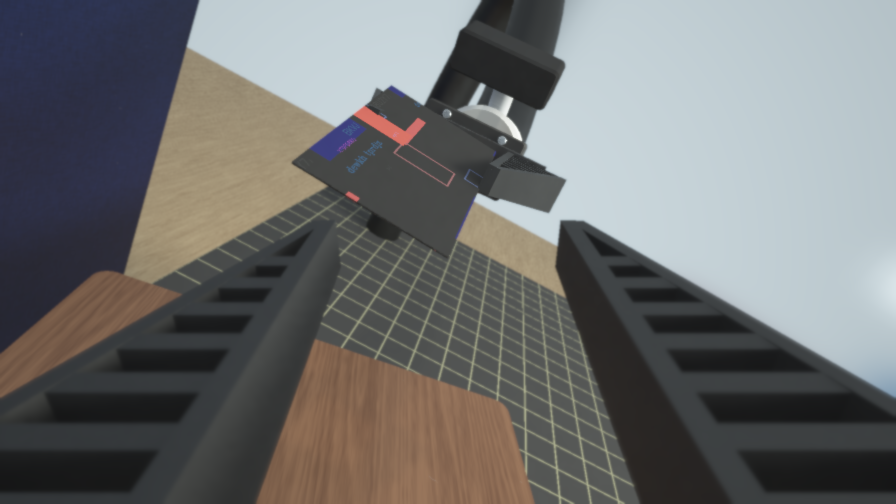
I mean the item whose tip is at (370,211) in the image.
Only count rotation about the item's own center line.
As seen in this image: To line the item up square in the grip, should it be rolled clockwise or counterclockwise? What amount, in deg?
Counterclockwise, 9 degrees
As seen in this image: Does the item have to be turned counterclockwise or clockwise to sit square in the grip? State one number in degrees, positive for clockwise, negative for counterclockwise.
-9
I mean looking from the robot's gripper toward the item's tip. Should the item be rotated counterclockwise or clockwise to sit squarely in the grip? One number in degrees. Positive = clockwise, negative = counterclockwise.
9
